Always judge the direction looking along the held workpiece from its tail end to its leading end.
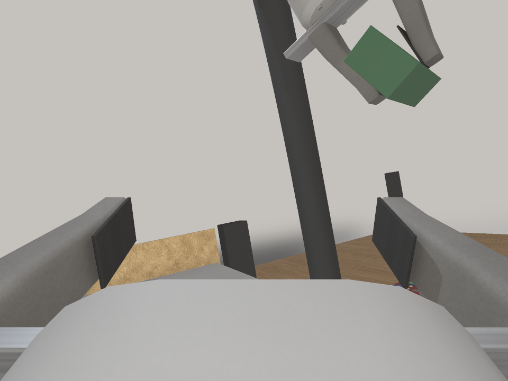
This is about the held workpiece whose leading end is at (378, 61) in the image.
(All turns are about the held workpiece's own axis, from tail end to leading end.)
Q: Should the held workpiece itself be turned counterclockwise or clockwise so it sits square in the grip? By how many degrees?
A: Counterclockwise, 16°
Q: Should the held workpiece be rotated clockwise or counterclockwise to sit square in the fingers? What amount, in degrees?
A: Counterclockwise, 16°
